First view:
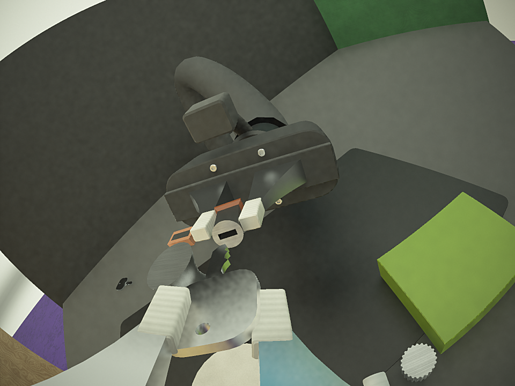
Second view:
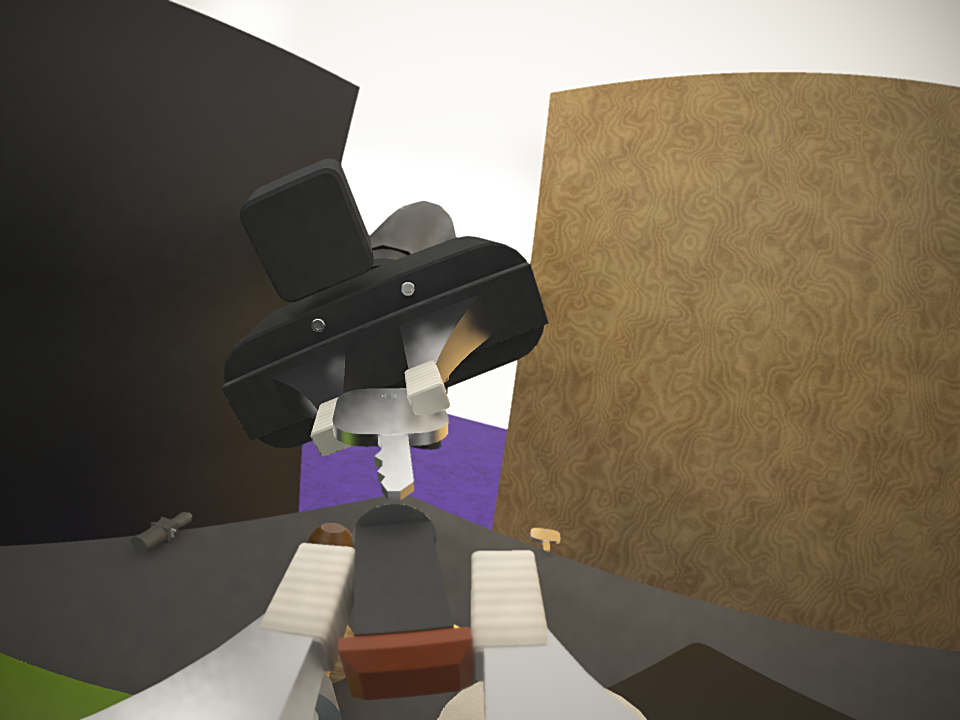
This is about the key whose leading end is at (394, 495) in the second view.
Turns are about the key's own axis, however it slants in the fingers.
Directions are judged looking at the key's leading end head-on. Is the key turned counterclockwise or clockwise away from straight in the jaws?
clockwise

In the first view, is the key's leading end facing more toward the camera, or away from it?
away

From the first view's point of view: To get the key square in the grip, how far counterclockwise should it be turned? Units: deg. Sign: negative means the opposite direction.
-22

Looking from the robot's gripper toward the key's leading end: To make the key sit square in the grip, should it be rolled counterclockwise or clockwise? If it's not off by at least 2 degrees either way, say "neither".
clockwise
